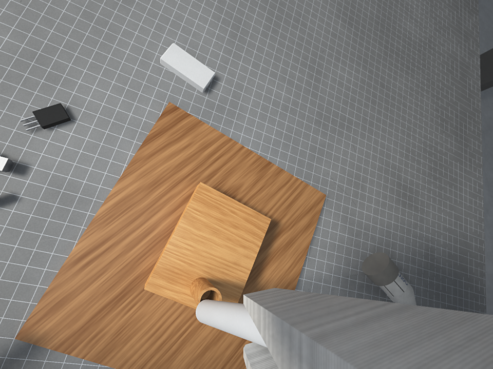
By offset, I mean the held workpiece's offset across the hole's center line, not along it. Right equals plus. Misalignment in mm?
-5.1 mm

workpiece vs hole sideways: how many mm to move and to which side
5.1 mm, right

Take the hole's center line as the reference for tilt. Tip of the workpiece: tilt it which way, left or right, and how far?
8° to the right

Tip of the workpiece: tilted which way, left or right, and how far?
8° to the left

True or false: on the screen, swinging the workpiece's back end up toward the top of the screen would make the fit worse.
True

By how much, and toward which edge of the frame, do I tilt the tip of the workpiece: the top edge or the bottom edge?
11° toward the top edge
